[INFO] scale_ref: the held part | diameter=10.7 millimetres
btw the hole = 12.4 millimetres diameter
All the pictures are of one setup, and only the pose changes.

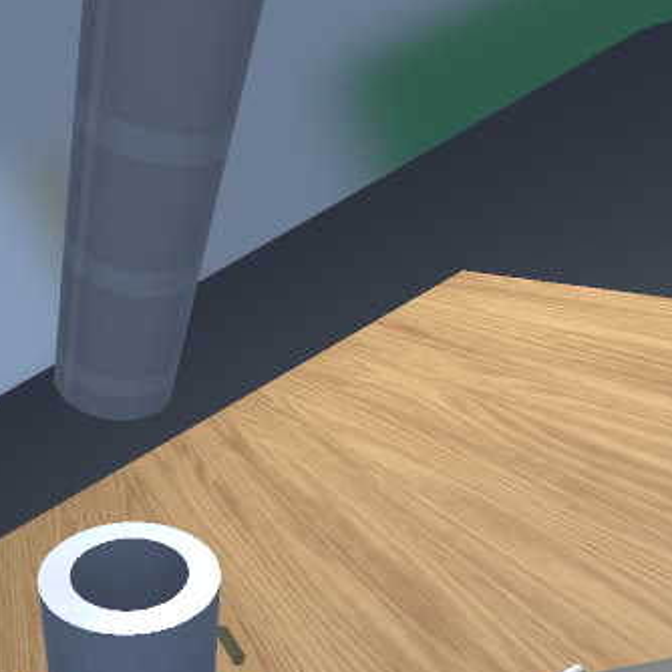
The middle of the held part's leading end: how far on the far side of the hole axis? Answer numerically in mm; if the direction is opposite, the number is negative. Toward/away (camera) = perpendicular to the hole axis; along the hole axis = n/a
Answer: 1
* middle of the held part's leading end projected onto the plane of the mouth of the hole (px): (121, 564)
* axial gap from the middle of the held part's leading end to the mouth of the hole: 21 mm

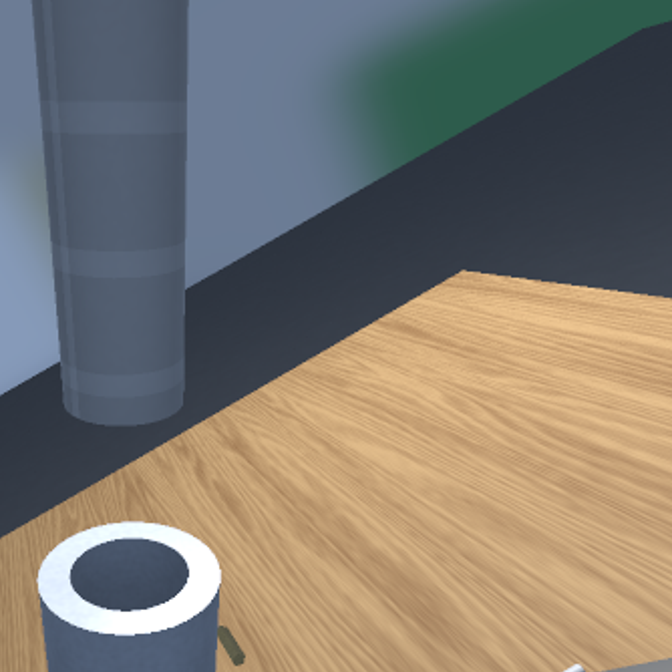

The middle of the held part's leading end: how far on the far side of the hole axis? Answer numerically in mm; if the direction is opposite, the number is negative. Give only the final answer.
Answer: 0
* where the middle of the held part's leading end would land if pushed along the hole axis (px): (129, 571)
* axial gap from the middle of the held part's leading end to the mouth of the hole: 19 mm

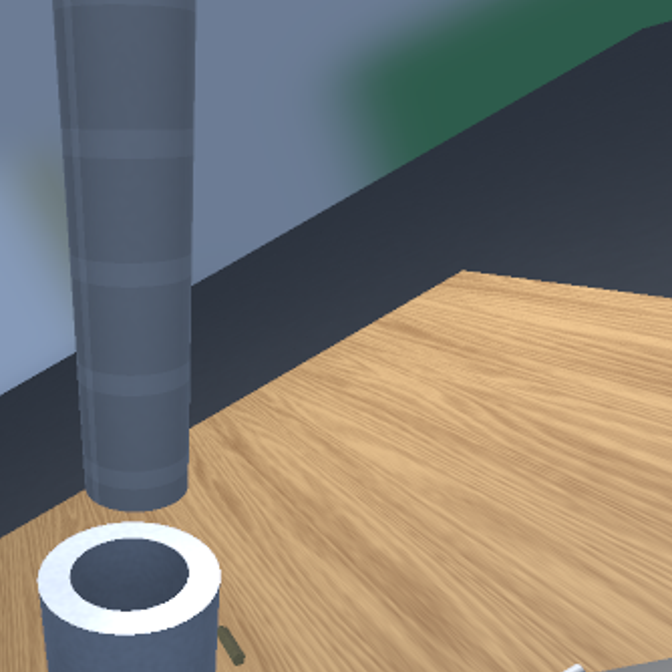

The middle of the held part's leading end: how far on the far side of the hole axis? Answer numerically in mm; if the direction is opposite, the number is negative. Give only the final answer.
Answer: 5
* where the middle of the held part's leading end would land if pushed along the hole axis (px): (138, 545)
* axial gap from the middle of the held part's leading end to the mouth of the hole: 8 mm

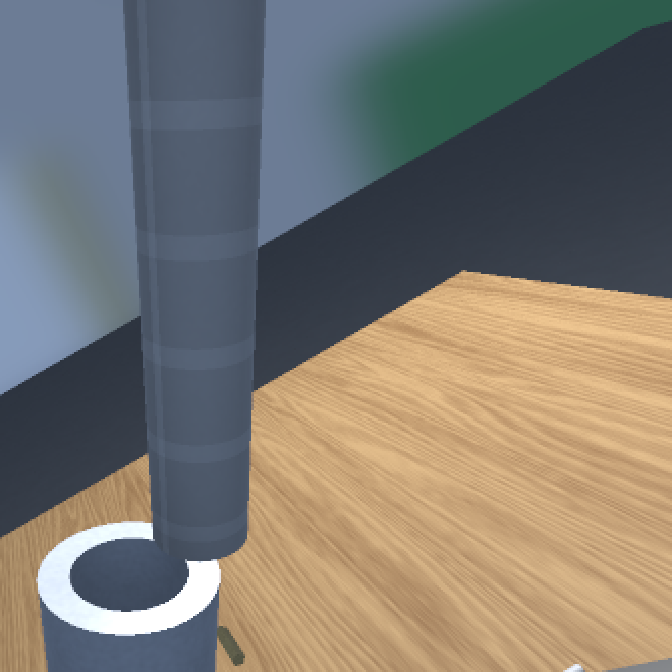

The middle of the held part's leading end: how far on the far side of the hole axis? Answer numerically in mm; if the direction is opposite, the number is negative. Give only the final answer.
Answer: 7
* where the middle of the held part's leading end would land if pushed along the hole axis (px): (200, 535)
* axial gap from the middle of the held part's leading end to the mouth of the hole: 0 mm

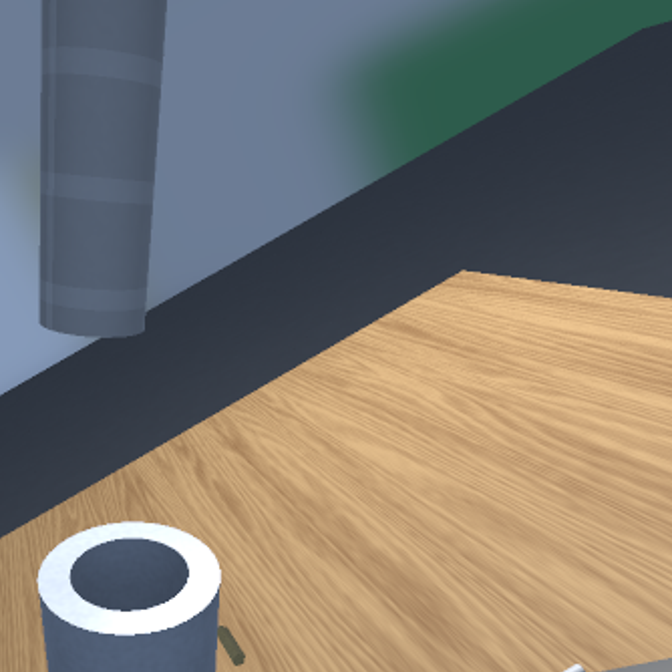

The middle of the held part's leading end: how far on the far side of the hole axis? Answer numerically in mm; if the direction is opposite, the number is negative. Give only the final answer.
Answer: 12
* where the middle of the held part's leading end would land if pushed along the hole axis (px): (102, 511)
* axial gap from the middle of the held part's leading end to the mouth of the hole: 23 mm

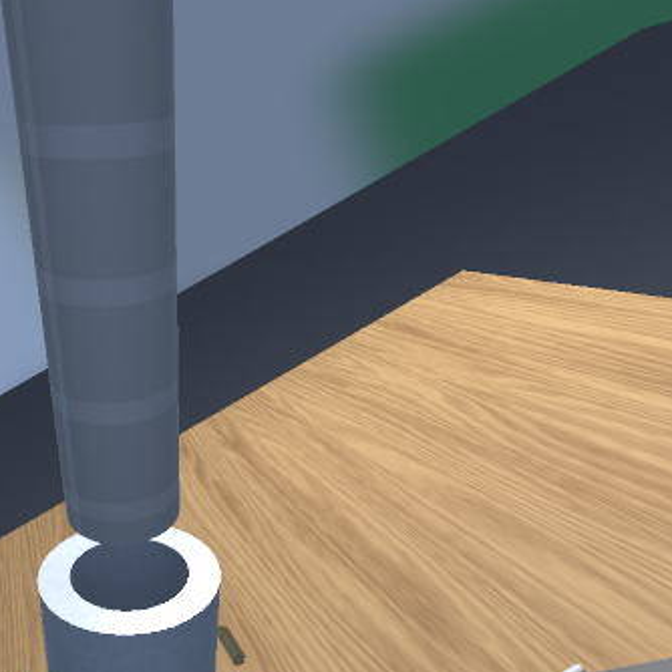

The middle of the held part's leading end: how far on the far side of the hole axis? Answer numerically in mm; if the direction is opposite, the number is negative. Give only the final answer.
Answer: -2
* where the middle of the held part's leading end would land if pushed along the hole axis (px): (126, 583)
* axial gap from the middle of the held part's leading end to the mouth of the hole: 9 mm

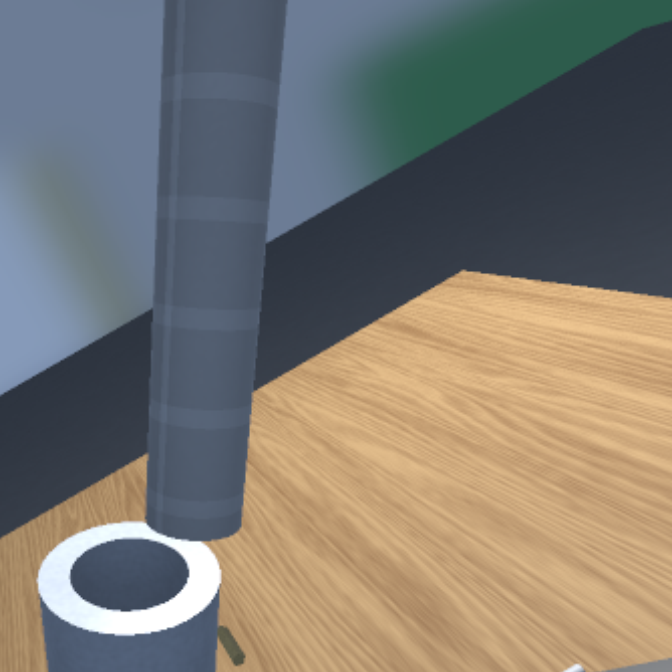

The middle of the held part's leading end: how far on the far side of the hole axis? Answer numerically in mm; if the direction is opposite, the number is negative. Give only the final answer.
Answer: 7
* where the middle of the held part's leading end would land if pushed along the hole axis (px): (192, 534)
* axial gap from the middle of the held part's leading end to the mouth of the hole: 2 mm

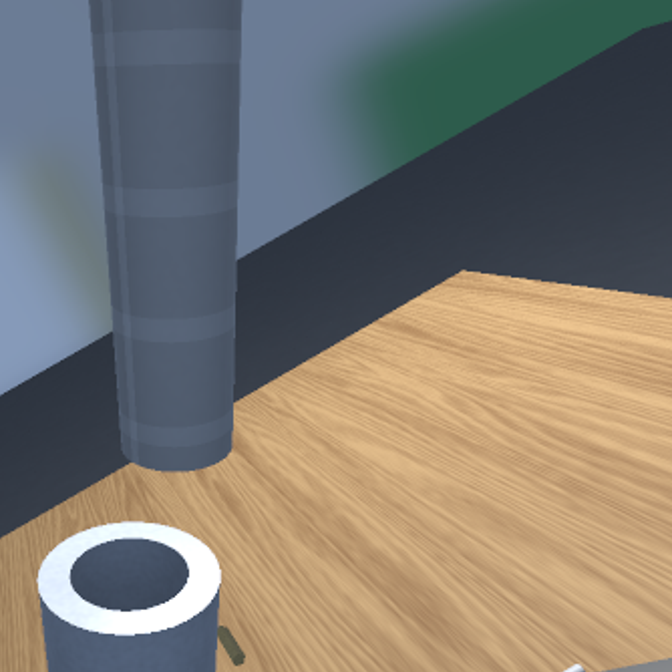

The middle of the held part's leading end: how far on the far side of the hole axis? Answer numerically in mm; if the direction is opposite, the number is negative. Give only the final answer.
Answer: 2
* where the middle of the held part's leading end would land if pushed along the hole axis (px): (176, 560)
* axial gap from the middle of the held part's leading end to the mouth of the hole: 14 mm
